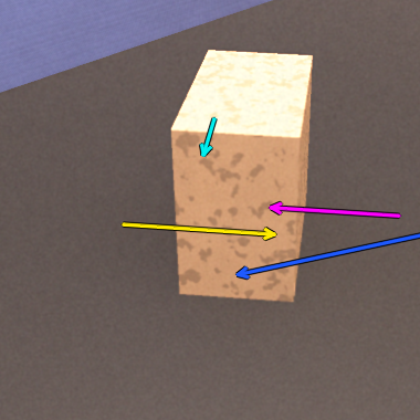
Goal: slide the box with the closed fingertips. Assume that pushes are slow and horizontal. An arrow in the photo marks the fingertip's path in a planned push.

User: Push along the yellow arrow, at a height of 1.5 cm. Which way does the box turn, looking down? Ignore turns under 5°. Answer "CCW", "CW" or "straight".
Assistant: CCW
